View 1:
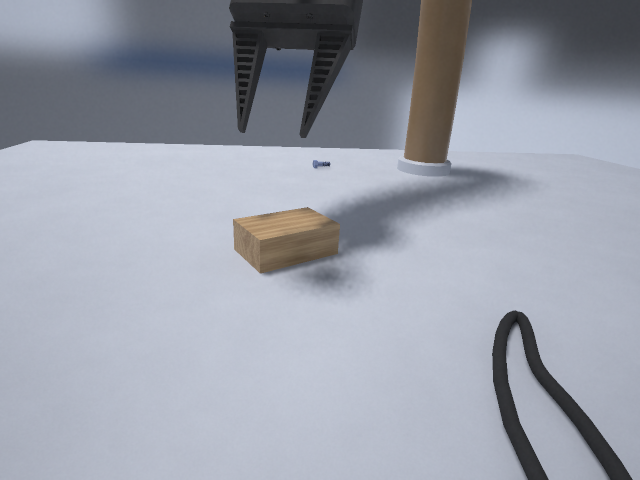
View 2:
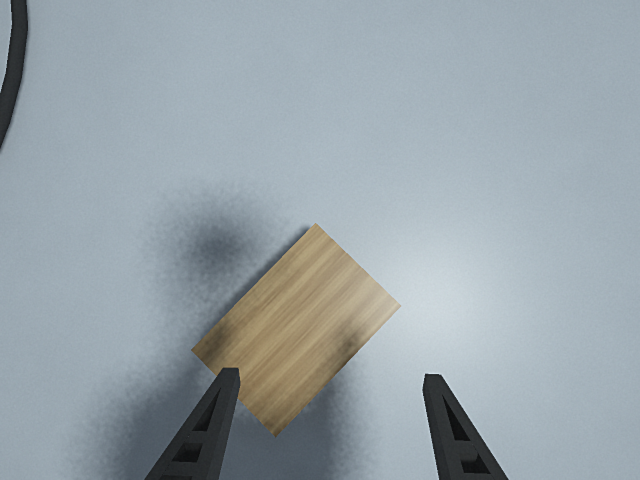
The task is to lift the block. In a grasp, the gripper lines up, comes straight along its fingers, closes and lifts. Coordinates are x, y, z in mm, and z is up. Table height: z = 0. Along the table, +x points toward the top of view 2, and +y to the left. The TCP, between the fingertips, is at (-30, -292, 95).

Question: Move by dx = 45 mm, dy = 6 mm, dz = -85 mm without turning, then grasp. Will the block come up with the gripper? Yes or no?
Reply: No
